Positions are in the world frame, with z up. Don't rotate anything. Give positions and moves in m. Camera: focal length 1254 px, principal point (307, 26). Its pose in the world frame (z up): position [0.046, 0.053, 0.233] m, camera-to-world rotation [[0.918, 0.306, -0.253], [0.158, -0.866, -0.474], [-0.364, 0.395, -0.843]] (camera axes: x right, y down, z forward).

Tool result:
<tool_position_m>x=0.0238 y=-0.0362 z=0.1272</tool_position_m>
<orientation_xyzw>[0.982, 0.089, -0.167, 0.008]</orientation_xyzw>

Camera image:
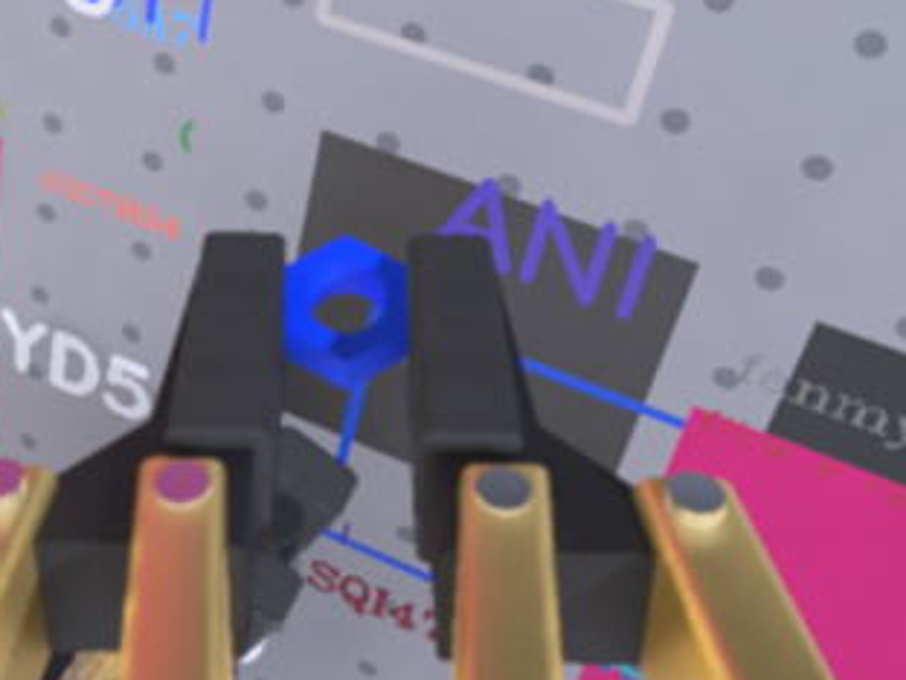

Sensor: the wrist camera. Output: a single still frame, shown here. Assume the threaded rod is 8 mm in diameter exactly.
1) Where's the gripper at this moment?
x=0.0238 y=-0.0362 z=0.1272
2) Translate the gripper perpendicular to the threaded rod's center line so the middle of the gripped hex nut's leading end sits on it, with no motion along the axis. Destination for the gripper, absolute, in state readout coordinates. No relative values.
x=0.0231 y=-0.0353 z=0.1250
